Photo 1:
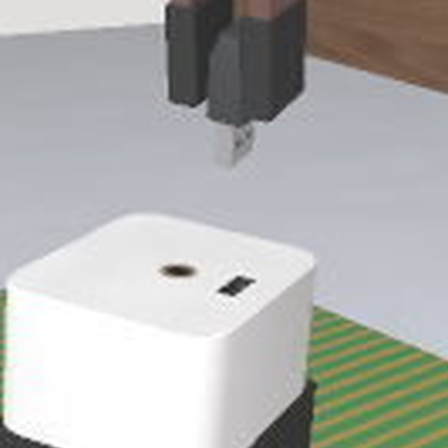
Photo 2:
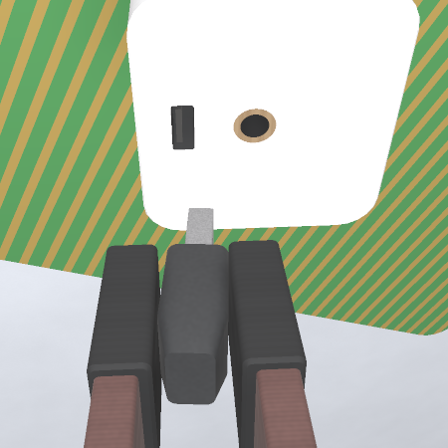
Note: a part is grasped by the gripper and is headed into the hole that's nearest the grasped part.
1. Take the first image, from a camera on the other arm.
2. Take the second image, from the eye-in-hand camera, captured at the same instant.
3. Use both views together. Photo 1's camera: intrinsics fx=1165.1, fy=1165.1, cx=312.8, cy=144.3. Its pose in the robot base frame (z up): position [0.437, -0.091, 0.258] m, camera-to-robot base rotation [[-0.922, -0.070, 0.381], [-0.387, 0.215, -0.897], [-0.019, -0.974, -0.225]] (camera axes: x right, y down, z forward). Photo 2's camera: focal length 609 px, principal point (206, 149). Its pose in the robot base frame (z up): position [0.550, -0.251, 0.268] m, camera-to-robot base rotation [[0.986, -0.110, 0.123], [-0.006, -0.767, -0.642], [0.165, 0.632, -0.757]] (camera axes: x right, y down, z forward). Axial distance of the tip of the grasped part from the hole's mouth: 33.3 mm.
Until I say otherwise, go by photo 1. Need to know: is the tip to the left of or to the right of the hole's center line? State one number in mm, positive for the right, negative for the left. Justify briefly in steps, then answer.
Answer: Tip at (233, 156), hole at (236, 286)
Gap along the axis ≈ 33.3 mm
Pushed straight in, it lands at (223, 284)
Its miss has a component of 12.6 px to the left
Scale that way ≈ 4.02 px/mm
Offset = 12.6 / 4.02 = 3.1 mm
So: -3.1

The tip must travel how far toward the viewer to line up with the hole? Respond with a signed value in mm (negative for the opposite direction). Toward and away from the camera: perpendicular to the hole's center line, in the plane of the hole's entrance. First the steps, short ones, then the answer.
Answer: Photo 1: tip at (233, 156), hole at (236, 286)
Photo 2: tip at (201, 234), hole at (183, 128)
Let g be the gap along the axis, d the offset away from photo 1's camera, and s the offset to the right in photo 1
s ≈ -3.1 mm
In photo 1 it looks 30.8 mm out along the axis: 0.92 g + 0.39 d = 30.8
In photo 2 it looks 19.7 mm out along the axis: 0.61 g + 0.71 d + 0.34 s = 19.7
Solving: g = 33.2 mm, d = 0.7 mm
So: 0.7

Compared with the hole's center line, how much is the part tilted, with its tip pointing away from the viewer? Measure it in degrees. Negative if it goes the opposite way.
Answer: 12
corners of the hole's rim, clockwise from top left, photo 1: (215, 291), (238, 275), (256, 280), (233, 296)
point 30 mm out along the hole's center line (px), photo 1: (245, 171)
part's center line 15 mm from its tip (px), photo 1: (237, 101)
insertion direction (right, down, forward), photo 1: [-0.09, 0.96, 0.27]
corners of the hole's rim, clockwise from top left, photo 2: (170, 105), (193, 105), (194, 149), (172, 149)
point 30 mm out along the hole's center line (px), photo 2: (185, 225)
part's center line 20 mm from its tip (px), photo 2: (195, 311)
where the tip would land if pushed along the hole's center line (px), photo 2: (196, 124)
